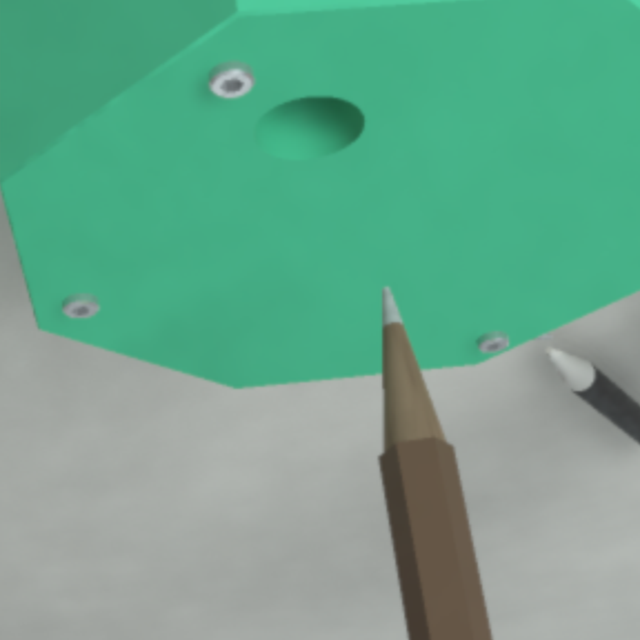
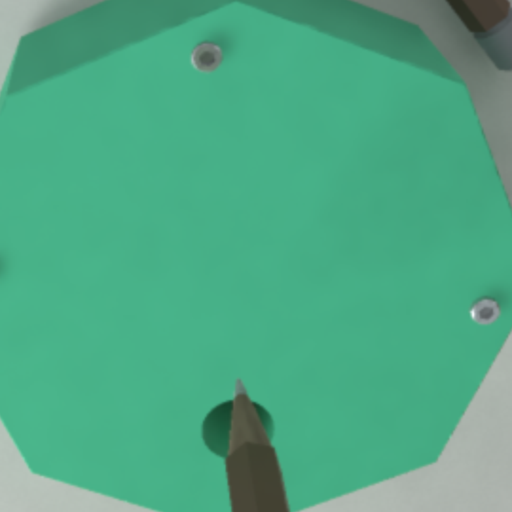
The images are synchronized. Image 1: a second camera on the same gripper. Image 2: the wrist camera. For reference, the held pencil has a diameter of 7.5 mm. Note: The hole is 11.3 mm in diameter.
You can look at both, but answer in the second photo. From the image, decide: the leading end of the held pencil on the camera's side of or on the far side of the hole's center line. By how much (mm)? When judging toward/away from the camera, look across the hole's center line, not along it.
Camera's side, 17 mm

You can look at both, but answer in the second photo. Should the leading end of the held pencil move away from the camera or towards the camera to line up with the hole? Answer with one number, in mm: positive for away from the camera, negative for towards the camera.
17
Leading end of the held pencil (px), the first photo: (386, 288)
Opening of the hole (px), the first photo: (309, 129)
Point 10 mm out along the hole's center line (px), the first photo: (322, 215)
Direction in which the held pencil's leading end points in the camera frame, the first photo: [-0.12, -0.82, 0.57]
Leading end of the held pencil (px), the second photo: (238, 380)
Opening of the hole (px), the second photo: (238, 430)
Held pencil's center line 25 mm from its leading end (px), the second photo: (260, 505)
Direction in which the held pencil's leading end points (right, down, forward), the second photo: [0.00, -0.34, 0.94]
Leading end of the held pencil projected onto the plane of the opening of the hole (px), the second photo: (231, 337)
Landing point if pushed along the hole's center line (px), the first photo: (369, 199)

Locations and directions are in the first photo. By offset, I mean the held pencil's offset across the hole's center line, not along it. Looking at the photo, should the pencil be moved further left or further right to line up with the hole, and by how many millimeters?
Further left, 5 mm

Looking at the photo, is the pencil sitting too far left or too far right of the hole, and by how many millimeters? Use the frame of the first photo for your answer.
Too far right, 5 mm
